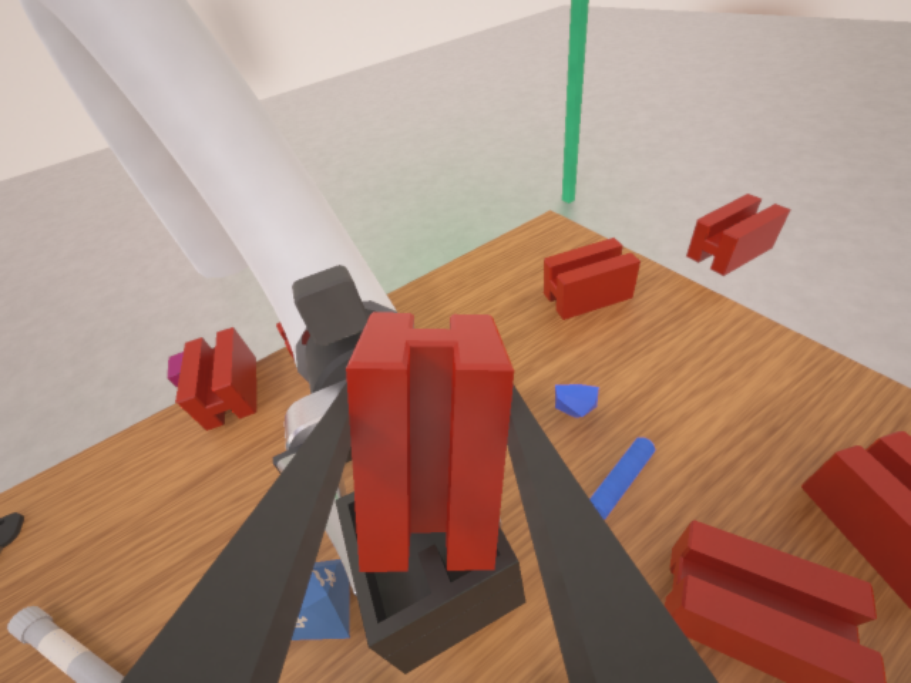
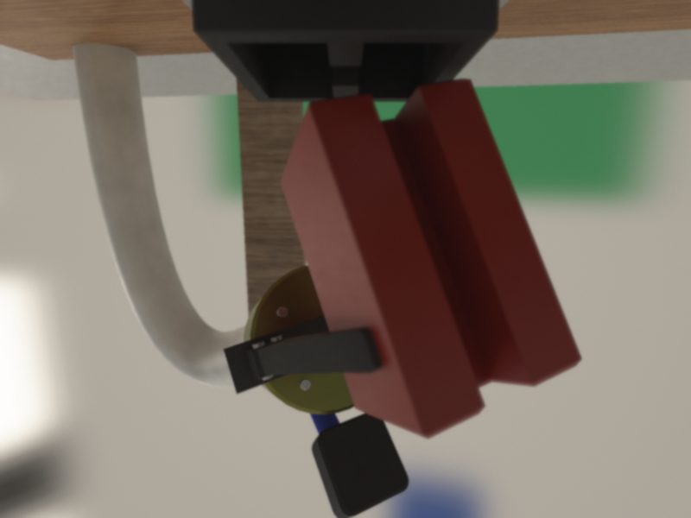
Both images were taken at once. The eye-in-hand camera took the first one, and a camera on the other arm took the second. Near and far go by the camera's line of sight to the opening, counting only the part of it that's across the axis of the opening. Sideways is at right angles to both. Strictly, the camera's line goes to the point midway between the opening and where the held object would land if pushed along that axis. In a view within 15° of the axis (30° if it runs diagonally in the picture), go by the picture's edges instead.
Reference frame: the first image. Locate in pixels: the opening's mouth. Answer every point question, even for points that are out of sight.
(418, 527)
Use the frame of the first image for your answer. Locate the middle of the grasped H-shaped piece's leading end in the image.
(428, 521)
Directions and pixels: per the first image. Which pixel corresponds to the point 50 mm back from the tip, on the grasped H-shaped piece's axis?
(430, 392)
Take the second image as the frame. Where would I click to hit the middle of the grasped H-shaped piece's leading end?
(363, 131)
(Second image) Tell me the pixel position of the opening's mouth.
(345, 76)
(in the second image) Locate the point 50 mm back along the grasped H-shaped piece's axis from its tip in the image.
(430, 317)
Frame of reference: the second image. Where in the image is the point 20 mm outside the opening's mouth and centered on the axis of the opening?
(345, 162)
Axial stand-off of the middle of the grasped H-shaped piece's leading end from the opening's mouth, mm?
11.9 mm
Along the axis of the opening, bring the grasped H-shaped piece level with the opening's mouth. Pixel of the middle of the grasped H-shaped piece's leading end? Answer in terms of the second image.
(363, 83)
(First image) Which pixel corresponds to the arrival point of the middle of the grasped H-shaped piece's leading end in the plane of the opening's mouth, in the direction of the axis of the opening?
(435, 535)
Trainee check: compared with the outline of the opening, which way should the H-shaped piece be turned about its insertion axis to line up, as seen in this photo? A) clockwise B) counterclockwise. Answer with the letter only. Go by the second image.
B
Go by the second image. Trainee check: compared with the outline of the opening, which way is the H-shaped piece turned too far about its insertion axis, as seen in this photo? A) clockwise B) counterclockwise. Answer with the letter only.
A
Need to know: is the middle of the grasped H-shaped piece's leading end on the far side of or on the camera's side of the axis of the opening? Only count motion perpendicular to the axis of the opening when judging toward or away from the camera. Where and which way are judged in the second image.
Far side
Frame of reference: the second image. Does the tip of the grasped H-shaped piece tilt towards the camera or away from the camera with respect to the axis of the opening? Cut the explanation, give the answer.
Away
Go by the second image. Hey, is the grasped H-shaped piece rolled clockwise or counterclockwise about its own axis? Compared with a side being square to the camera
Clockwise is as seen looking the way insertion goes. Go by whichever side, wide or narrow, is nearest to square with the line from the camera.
Clockwise
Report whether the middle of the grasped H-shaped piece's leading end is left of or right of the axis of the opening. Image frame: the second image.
Right
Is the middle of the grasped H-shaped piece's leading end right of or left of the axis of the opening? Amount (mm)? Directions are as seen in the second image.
Right, 4.5 mm
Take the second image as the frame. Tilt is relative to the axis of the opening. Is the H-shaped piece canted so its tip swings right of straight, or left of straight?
Left
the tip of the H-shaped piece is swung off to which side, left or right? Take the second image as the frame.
left
